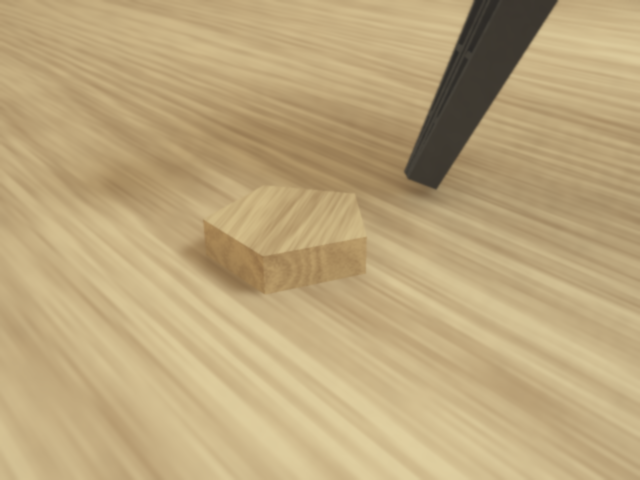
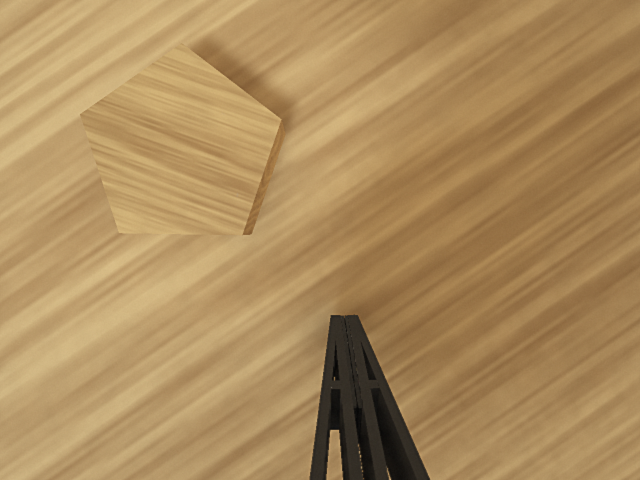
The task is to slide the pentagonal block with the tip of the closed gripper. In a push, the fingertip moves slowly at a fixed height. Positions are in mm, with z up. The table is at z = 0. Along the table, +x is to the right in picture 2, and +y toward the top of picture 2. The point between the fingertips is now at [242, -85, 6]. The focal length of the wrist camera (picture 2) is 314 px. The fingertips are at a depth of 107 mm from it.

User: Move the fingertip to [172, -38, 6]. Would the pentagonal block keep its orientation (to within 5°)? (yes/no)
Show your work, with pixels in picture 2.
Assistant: The push goes from [343, 331] to [135, 193].
In picture 2, it goes mostly left.
The center of mass is at [190, 155].
The push's line passes below the center of mass.
Pushing left, below the center of mass, turns it clockwise.
Answer: no

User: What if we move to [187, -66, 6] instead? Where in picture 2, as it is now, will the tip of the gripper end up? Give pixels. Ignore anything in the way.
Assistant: [181, 275]
